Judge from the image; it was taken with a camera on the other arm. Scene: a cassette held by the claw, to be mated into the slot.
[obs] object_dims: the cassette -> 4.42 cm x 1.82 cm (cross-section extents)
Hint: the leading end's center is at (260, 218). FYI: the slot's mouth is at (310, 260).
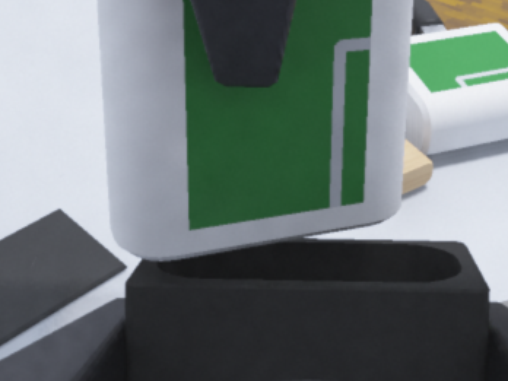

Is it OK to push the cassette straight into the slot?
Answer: No. Swing the cassette's tail end 14° farther from the camera, pivoting on its leading end. Roll it 22° clockwise, as seen from its tail end. Move the cassette 8 mm right. Then push it straight in.
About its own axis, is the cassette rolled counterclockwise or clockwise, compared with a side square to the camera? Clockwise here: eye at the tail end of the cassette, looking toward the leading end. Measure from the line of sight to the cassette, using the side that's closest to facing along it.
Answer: Counterclockwise
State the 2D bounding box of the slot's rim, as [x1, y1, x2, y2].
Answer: [156, 240, 460, 282]
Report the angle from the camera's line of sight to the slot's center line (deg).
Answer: 73
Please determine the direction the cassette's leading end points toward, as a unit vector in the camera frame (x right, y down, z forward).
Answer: [-0.03, 0.95, 0.32]
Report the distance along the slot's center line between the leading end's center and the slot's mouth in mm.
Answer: 6 mm
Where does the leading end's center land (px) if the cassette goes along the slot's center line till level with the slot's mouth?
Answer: (259, 258)
